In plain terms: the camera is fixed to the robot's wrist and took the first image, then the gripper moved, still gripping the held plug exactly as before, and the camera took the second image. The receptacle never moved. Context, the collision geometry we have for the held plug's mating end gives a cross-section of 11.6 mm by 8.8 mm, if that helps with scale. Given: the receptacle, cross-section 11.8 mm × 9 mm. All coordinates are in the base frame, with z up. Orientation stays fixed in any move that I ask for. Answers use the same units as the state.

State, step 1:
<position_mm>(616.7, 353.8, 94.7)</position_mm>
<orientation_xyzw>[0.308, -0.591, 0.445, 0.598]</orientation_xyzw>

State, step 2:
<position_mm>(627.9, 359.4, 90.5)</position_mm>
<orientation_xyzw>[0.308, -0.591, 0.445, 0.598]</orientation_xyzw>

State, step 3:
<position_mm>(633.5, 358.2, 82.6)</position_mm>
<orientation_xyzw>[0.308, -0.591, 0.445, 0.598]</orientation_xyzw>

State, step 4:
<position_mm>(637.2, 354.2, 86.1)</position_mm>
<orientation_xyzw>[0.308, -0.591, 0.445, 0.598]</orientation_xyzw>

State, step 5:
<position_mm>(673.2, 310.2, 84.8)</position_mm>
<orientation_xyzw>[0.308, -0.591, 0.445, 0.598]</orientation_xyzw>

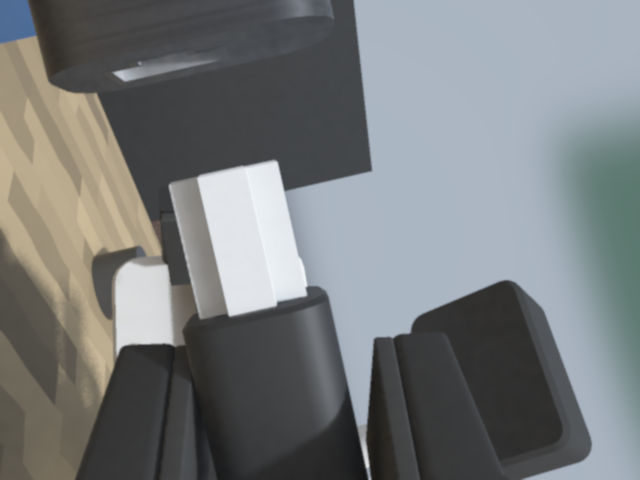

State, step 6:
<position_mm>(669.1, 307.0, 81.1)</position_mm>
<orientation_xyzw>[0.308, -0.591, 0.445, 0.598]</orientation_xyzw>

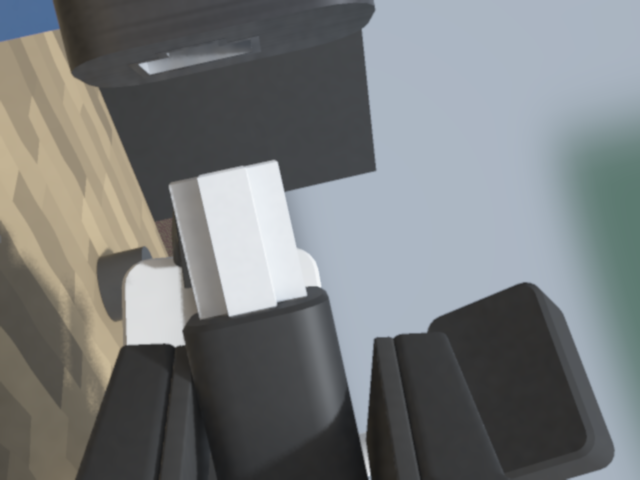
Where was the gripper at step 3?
(633.5, 358.2, 82.6)
